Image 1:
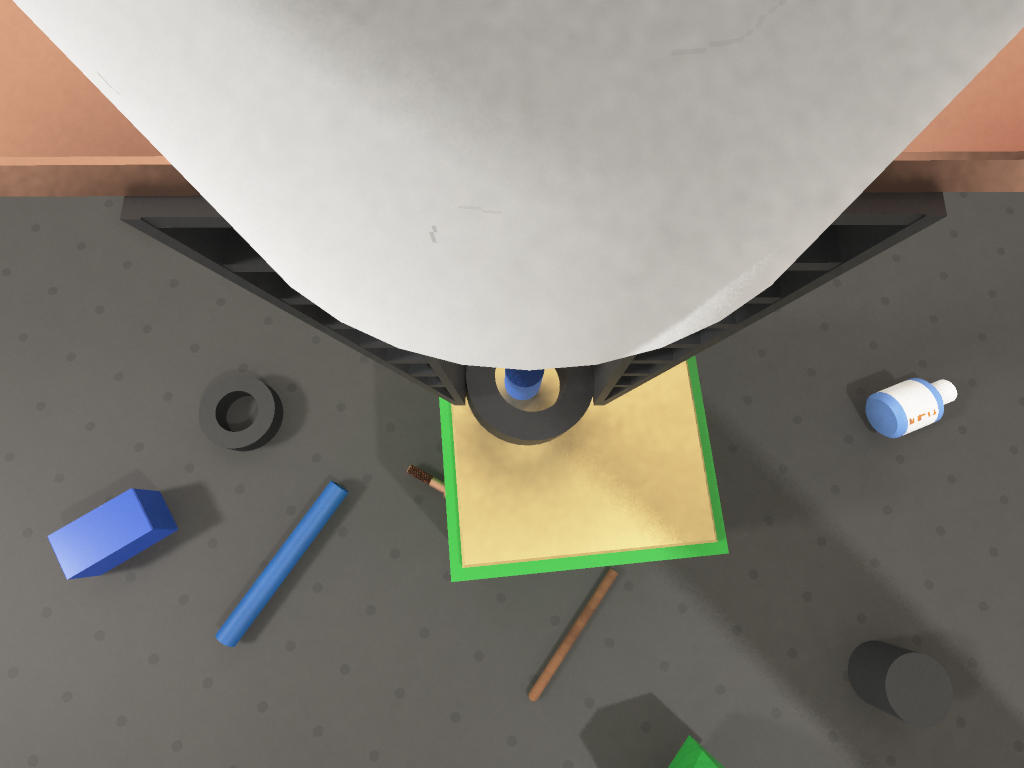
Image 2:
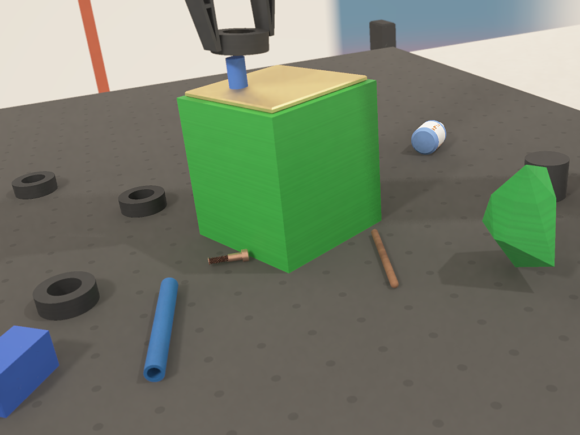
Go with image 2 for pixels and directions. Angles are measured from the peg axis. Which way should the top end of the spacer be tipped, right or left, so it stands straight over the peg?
It should be tipped left.

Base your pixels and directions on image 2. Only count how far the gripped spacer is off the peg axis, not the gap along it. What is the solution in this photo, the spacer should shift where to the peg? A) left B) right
A

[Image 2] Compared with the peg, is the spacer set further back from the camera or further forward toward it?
Further forward

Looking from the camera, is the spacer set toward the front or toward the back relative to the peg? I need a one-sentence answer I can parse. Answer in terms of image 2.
It is set toward the front.

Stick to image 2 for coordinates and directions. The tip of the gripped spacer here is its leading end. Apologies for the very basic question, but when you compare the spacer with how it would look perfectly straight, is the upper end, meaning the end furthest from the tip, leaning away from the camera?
Yes

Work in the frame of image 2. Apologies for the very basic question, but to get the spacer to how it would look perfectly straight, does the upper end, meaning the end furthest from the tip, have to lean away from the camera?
No

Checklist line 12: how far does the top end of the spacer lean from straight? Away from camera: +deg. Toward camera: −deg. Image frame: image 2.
2°
